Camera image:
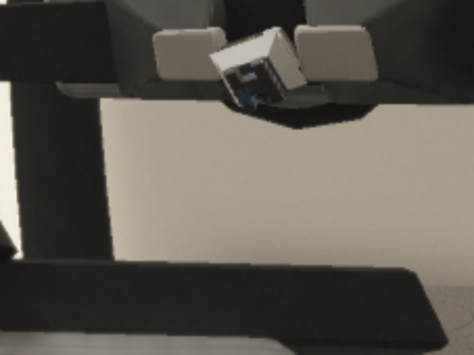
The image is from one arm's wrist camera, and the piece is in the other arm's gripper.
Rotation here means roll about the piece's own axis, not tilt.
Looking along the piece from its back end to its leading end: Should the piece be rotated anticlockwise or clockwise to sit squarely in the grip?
anticlockwise
